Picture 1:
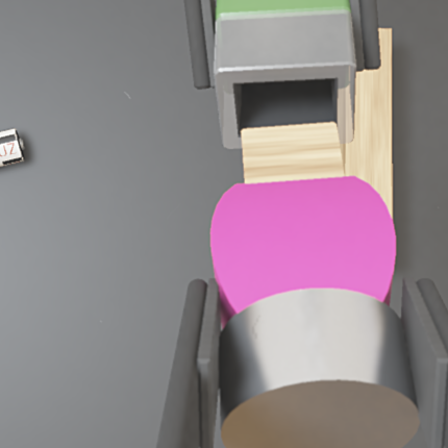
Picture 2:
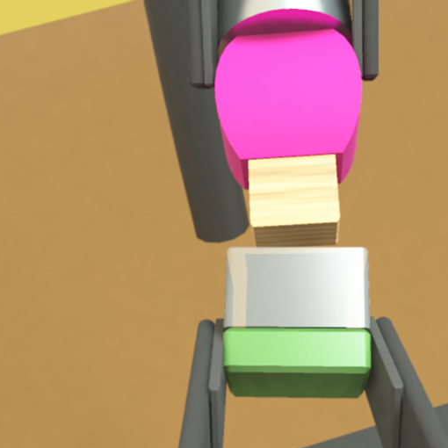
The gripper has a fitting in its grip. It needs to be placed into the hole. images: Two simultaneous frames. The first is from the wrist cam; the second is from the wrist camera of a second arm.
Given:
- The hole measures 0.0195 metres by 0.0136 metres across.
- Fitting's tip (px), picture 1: (289, 147)
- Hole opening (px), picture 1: (286, 108)
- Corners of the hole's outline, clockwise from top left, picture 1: (235, 85), (335, 80), (334, 131), (240, 135)
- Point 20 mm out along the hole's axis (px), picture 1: (288, 181)
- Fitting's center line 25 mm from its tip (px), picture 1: (299, 244)
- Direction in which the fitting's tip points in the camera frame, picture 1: [-0.04, -0.79, 0.61]
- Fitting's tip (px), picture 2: (295, 236)
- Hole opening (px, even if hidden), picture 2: (296, 268)
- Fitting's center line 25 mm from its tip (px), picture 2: (290, 133)
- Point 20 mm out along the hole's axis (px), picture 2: (297, 181)
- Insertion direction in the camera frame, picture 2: [-0.03, 0.94, -0.33]
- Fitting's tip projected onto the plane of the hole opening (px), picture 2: (295, 272)
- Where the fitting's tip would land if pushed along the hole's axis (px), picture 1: (288, 118)
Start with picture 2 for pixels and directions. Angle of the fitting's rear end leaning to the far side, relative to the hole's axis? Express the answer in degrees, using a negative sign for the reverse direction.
-0.3
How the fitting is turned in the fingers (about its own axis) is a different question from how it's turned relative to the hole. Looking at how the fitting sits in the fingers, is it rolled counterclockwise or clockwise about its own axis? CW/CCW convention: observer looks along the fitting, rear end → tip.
Counterclockwise
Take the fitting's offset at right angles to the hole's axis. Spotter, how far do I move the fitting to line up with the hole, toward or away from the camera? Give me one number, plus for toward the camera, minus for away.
+2.6 mm
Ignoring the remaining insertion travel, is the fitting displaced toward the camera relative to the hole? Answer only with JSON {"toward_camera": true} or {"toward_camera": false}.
{"toward_camera": false}
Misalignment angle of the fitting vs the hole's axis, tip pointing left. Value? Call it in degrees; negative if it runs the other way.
-3.2
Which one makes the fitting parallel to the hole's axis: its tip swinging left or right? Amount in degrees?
3.2° left
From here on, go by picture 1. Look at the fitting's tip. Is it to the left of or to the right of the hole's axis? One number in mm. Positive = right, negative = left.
0.3
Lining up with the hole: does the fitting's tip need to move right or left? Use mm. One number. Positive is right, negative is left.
-0.3
